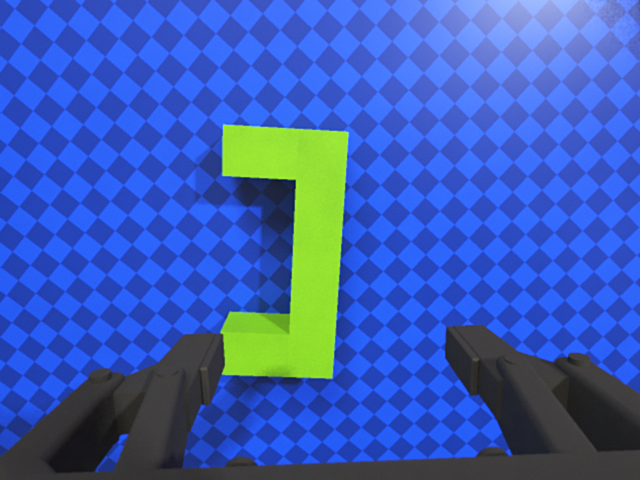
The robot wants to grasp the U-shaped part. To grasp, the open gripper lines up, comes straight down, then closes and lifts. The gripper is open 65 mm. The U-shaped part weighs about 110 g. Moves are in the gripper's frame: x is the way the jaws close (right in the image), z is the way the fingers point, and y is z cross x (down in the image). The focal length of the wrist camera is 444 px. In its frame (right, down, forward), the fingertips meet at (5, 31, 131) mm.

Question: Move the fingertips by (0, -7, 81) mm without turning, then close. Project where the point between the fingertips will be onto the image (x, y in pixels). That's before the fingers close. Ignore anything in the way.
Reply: (323, 257)

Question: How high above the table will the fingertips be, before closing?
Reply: 36 mm

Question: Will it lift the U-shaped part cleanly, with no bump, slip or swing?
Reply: No.
